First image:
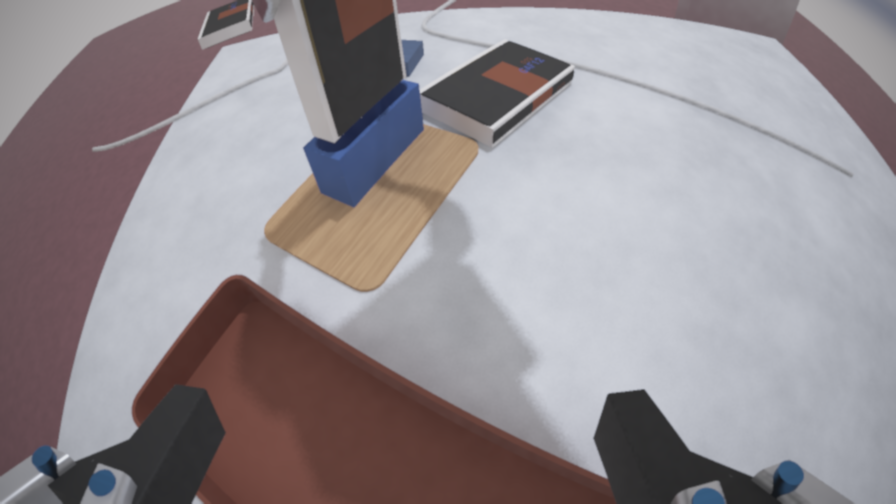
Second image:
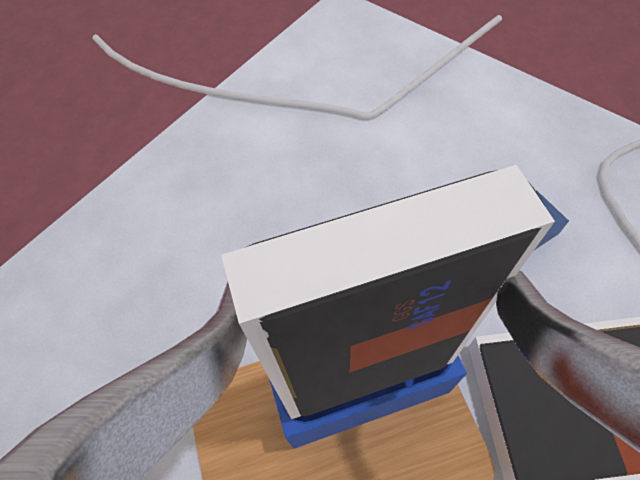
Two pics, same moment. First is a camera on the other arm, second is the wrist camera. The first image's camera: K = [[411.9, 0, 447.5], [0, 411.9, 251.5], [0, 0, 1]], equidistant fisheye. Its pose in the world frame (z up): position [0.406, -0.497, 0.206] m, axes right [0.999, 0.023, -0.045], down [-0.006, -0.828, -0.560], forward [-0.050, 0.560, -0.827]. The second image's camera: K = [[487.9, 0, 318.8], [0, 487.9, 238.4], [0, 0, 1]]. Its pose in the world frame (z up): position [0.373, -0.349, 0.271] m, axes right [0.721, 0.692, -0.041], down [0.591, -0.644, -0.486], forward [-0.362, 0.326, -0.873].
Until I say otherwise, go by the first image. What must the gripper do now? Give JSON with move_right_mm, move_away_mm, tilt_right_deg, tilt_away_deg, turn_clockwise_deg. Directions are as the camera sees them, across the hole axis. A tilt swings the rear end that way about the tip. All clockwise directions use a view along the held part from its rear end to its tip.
{"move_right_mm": -0.6, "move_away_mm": 0.5, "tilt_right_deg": 0, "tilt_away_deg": 0, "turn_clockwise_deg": 0}

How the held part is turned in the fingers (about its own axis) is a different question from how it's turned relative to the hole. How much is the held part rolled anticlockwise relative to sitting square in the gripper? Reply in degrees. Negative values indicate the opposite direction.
17
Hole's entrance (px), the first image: (363, 111)
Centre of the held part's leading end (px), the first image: (362, 103)
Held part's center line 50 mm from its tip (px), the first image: (345, 24)
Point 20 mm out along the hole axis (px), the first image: (357, 83)
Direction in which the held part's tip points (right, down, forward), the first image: [0.05, 0.56, 0.83]
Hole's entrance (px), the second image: (366, 372)
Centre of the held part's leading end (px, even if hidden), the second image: (367, 370)
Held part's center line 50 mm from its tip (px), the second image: (374, 329)
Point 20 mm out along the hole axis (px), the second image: (368, 359)
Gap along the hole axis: 6.6 mm
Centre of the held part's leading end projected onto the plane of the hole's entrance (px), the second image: (367, 374)
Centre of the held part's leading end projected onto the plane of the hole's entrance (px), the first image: (364, 112)
